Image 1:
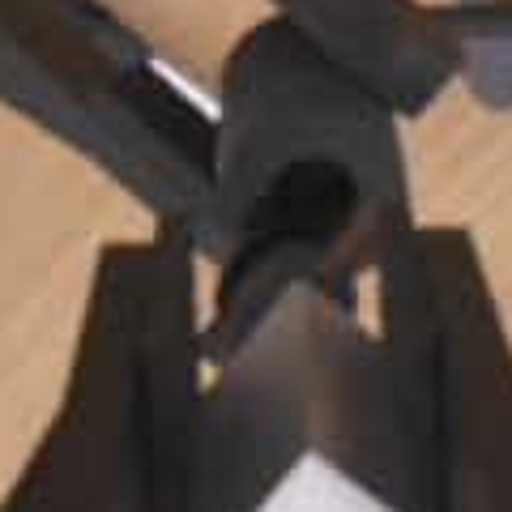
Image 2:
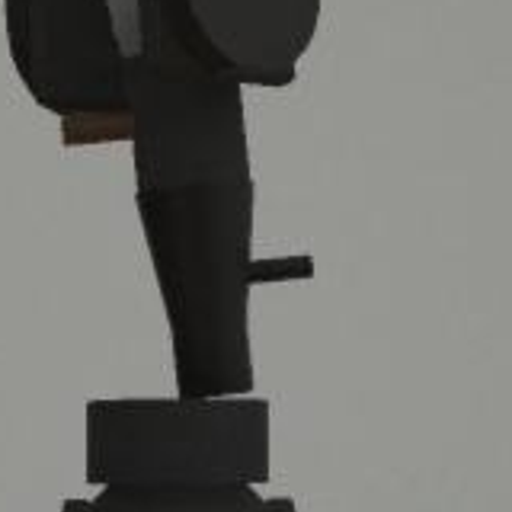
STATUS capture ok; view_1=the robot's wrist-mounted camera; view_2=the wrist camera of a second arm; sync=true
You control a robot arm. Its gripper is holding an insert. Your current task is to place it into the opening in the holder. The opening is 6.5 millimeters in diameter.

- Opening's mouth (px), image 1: (313, 200)
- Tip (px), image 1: (282, 229)
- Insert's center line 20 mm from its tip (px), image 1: (287, 326)
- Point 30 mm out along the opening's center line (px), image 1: (334, 417)
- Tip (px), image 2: (216, 394)
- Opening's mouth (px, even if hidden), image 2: (177, 401)
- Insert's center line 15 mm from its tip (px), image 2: (195, 195)
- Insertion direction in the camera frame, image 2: [0.01, 0.99, -0.11]
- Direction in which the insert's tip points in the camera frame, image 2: [0.11, 0.99, -0.02]
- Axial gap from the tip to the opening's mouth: 0.5 mm
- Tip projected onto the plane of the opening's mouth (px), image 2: (216, 400)
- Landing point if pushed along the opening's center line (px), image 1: (282, 226)
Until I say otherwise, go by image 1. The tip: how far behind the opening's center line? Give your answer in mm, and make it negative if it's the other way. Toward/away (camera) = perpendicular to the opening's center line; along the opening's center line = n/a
1.8
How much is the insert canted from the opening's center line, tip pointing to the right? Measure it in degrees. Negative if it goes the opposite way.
0
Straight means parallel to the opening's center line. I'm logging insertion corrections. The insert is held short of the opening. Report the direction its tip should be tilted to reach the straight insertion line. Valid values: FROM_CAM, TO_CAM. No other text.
TO_CAM
